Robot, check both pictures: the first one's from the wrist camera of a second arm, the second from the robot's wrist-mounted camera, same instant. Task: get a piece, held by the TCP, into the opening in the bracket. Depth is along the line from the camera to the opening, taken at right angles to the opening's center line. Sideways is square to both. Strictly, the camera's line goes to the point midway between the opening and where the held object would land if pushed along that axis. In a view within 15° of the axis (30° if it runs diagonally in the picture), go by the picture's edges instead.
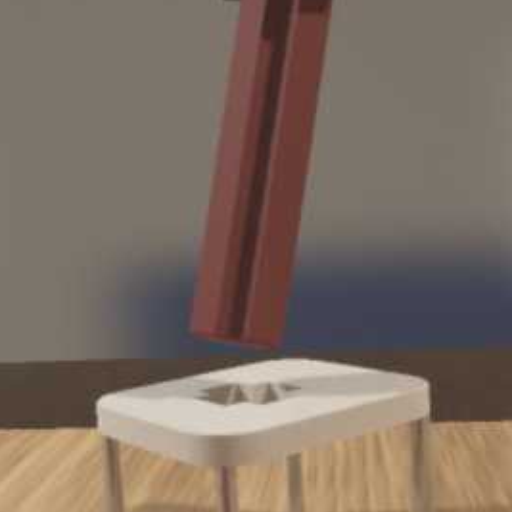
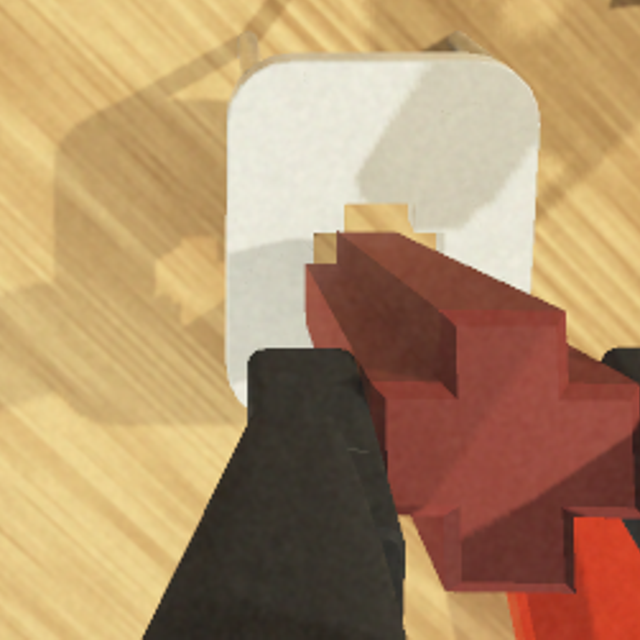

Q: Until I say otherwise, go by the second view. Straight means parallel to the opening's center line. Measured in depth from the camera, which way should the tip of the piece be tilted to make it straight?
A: Toward the camera

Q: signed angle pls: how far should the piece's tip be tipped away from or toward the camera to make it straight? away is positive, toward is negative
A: -16.8°

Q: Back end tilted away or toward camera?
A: toward

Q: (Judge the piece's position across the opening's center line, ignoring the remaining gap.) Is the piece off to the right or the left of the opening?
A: It's off to the left.

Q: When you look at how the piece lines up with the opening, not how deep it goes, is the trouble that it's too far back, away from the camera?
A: No

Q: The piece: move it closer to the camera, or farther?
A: Farther
